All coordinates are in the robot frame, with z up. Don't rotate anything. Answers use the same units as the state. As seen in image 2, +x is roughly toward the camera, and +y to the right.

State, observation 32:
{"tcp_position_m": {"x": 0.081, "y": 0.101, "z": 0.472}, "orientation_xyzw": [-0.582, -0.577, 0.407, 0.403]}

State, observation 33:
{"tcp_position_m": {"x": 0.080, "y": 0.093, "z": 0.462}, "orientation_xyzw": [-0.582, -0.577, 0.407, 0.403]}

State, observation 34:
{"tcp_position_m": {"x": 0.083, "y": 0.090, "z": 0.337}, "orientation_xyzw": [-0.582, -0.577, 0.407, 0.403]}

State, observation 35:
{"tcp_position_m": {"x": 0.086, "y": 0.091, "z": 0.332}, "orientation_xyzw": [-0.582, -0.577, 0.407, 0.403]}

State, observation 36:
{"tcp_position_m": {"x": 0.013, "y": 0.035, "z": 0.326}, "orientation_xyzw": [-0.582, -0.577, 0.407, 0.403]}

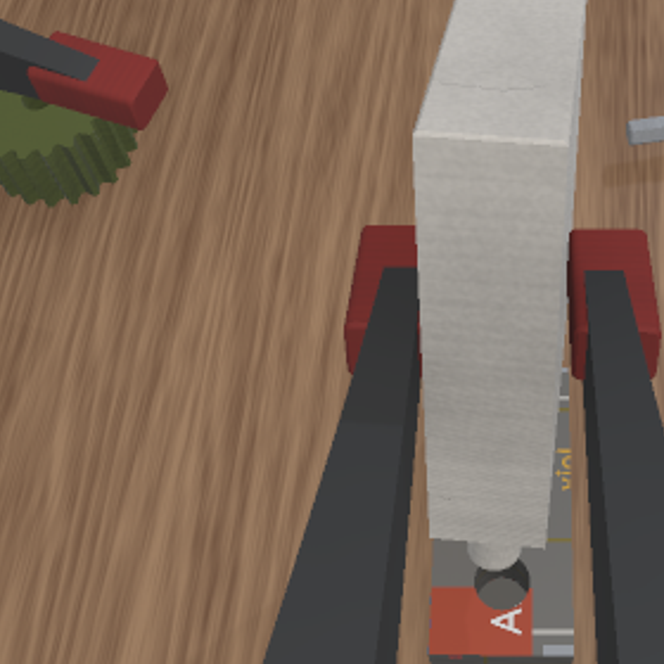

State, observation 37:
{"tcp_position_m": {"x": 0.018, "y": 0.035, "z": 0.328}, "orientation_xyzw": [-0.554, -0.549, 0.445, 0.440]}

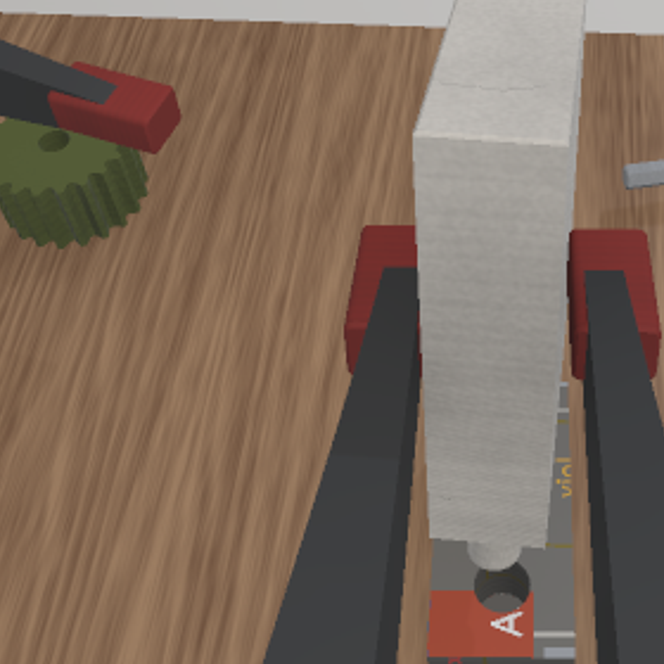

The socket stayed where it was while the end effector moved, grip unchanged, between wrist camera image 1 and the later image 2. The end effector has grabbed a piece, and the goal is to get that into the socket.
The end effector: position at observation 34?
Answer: {"x": 0.083, "y": 0.090, "z": 0.337}
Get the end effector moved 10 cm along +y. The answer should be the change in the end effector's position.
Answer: {"x": 0.000, "y": 0.100, "z": 0.000}
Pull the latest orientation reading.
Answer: [-0.554, -0.549, 0.445, 0.440]
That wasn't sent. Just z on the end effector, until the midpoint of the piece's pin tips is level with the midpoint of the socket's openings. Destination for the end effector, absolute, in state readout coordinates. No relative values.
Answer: {"x": 0.018, "y": 0.035, "z": 0.319}
